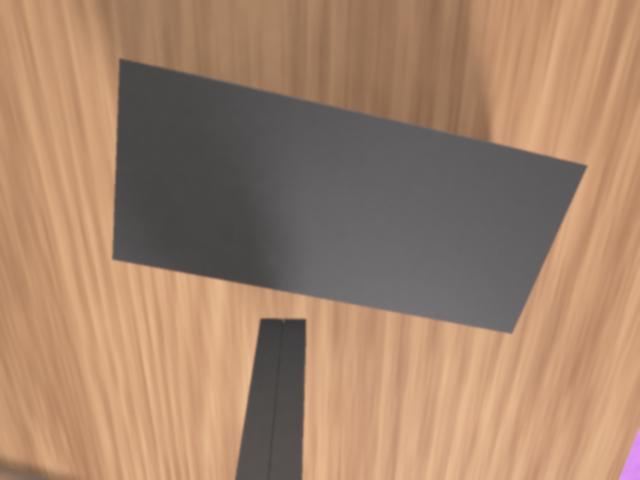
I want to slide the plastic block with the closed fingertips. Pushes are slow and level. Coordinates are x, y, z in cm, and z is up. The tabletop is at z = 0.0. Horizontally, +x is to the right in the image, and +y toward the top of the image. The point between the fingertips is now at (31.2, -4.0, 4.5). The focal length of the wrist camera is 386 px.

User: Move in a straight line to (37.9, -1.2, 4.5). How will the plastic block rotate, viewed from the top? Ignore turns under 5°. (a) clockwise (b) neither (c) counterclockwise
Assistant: c

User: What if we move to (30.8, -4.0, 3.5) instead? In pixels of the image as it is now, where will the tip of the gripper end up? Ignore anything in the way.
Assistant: (275, 314)

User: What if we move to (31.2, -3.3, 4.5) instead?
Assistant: (283, 314)

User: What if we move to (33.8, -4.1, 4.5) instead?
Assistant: (353, 332)
